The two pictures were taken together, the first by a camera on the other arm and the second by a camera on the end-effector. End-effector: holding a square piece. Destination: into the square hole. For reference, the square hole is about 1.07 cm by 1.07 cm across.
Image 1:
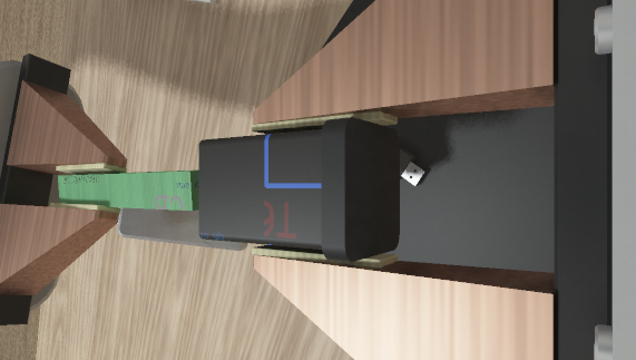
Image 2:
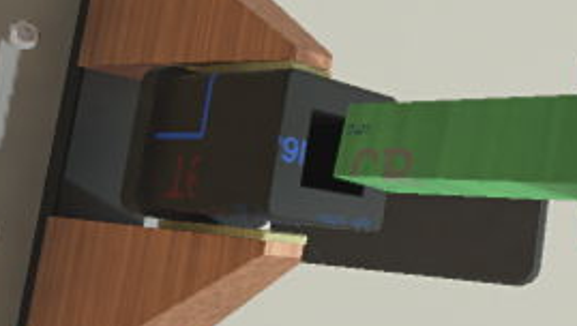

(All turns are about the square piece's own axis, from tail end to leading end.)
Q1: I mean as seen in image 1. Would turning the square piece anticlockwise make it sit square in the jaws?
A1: No
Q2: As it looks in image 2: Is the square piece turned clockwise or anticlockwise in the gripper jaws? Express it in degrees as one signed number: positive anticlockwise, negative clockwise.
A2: -14
